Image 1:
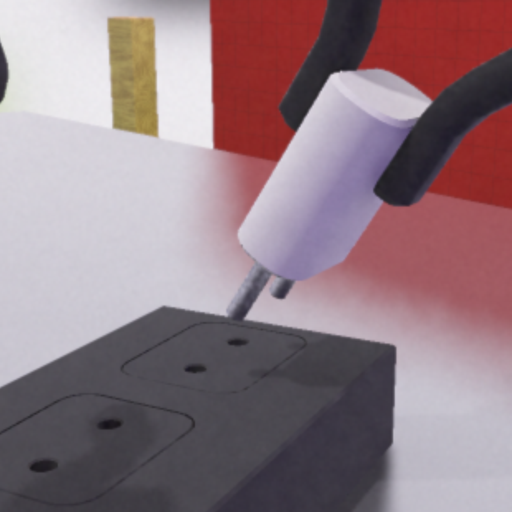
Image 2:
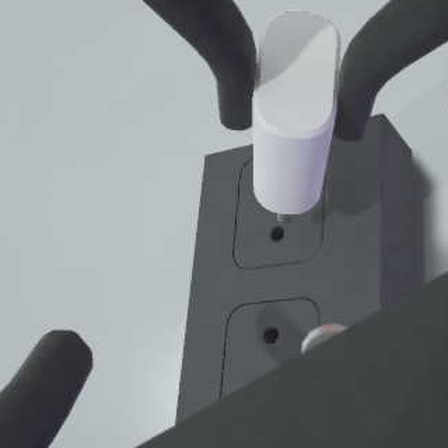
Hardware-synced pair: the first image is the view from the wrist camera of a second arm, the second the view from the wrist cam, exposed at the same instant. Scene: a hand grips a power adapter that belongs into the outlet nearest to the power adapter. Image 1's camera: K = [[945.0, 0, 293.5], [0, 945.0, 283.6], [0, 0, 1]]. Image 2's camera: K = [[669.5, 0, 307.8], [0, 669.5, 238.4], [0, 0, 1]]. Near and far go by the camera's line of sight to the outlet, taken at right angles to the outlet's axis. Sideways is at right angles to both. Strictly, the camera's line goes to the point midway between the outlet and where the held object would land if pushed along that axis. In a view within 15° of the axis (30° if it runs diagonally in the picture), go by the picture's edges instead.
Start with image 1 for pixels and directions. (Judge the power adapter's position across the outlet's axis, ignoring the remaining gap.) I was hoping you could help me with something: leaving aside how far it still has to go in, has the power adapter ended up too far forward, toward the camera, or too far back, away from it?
forward
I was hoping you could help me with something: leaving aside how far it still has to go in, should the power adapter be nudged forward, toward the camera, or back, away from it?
back
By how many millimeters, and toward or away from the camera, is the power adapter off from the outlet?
7.9 mm toward the camera.
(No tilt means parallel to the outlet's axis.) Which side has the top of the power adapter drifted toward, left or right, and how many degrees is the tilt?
Right, 28°
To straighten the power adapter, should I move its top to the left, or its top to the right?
Top to the left
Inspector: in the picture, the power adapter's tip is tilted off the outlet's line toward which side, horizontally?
Left
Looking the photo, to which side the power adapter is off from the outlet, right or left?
Right
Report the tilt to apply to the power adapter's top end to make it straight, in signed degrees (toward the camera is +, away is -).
-16°
